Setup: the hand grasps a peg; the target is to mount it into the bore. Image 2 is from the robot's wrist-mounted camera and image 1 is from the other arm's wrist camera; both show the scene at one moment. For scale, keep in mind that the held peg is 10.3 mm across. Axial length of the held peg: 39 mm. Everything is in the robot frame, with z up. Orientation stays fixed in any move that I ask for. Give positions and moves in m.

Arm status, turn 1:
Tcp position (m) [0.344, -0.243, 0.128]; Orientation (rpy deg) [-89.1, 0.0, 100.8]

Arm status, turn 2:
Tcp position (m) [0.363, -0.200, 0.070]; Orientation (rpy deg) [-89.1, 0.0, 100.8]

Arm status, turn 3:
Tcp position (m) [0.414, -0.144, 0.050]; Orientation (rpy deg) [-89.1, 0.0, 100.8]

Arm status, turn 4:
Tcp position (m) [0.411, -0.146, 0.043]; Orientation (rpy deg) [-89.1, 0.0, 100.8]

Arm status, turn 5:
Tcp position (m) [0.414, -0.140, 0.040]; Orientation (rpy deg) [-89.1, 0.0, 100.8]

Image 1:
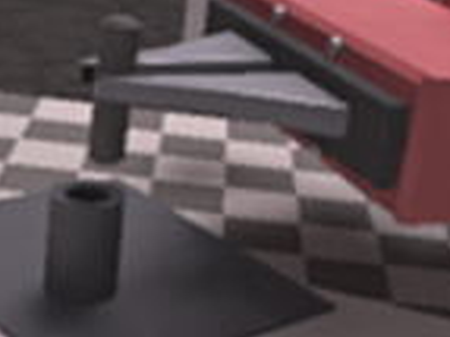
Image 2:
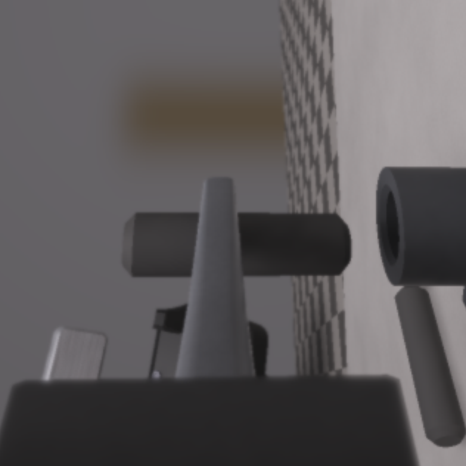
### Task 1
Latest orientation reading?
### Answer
[-89.1, 0.0, 100.8]
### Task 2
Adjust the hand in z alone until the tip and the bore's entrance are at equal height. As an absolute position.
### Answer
[0.414, -0.140, 0.032]
